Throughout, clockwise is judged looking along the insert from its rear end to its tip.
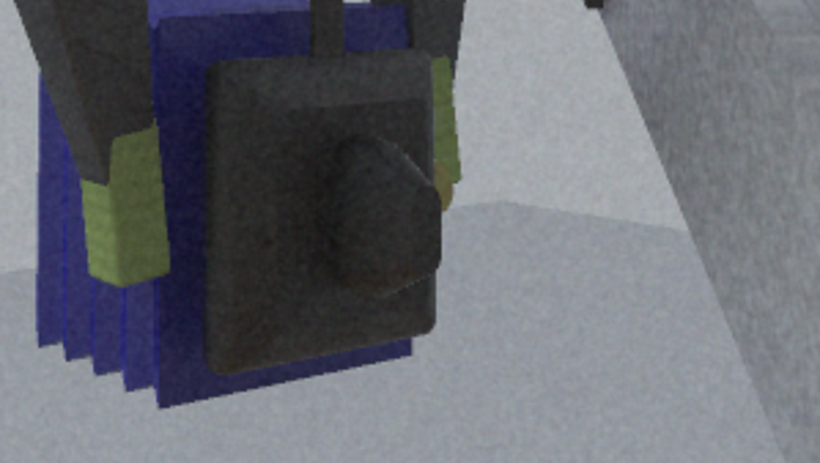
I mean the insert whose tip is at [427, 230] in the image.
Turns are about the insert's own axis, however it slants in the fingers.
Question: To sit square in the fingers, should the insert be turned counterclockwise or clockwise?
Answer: clockwise
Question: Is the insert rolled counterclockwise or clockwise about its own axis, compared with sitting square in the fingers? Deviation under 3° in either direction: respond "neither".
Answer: counterclockwise
